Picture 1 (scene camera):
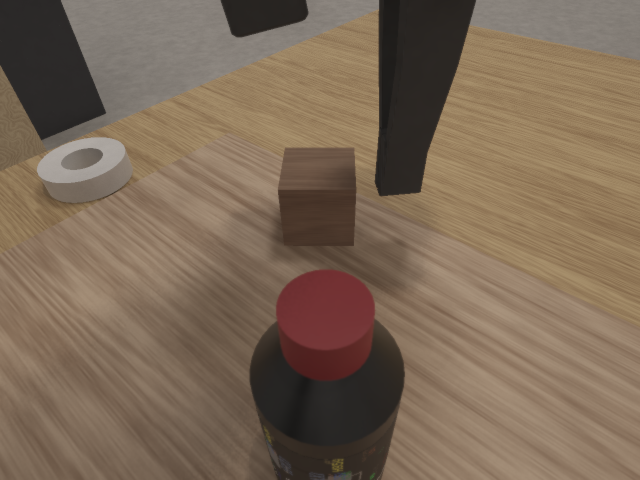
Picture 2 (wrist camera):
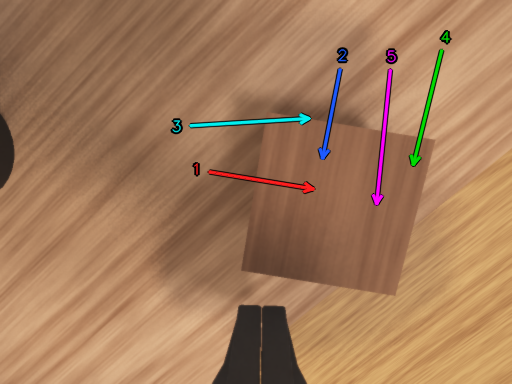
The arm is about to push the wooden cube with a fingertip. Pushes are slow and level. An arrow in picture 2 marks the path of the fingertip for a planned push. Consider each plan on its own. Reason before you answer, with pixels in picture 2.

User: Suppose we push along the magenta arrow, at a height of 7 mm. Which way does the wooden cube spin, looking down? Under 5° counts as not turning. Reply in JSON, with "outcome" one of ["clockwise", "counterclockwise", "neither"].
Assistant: Center of mass: [320, 193]
Path: [390, 70] to [376, 203]
Looking along the push, its line passes 27 mm left of the center of mass.
Pushing on the left turns it clockwise.
Answer: {"outcome": "clockwise"}

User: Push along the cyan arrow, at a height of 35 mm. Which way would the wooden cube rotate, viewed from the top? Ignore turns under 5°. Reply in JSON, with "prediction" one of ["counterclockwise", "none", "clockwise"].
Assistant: Center of mass: [320, 193]
Path: [190, 125] to [308, 118]
Looking along the push, its line passes 27 mm left of the center of mass.
Pushing on the left turns it clockwise.
Answer: {"prediction": "clockwise"}
